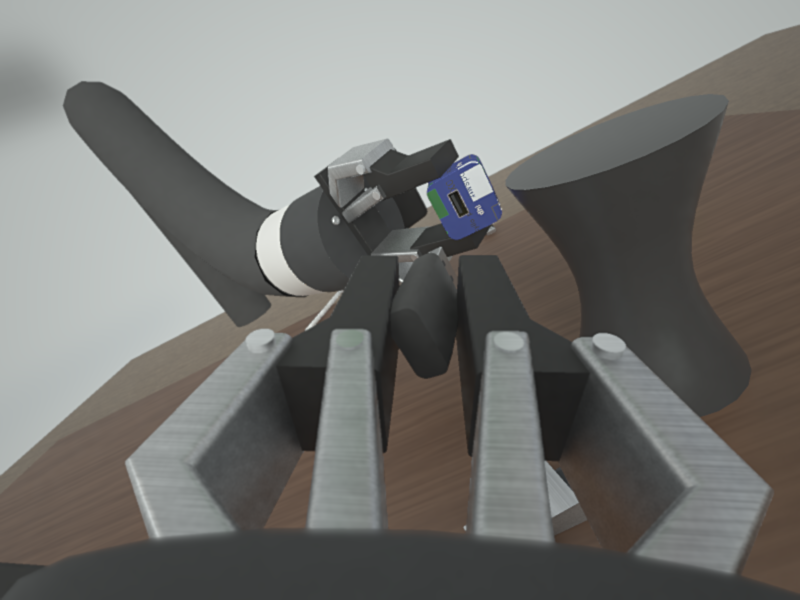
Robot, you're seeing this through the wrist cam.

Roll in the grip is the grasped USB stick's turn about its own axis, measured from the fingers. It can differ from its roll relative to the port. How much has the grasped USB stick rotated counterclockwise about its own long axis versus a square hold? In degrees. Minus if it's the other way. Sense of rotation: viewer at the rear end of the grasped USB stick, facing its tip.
28.4
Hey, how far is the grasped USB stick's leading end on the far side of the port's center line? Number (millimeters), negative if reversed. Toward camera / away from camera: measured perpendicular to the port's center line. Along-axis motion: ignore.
-3.7
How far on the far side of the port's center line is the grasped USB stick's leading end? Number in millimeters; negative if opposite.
-3.7
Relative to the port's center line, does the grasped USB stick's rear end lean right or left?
left
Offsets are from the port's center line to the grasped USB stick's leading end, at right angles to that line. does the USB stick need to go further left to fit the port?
no
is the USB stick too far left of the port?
yes
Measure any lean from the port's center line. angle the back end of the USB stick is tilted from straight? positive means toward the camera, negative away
+5.5°
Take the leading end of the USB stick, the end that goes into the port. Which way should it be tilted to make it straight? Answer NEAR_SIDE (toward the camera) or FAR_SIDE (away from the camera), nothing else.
NEAR_SIDE
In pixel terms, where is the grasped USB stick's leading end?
(443, 266)
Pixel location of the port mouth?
(458, 203)
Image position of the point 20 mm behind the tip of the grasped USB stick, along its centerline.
(433, 296)
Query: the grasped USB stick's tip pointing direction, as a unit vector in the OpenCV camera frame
[0.24, -0.47, 0.85]
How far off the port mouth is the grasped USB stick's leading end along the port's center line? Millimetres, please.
67.5 mm
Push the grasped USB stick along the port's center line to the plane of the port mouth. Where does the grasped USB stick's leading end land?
(446, 196)
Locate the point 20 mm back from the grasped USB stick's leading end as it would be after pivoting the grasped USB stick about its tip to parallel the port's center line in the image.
(442, 302)
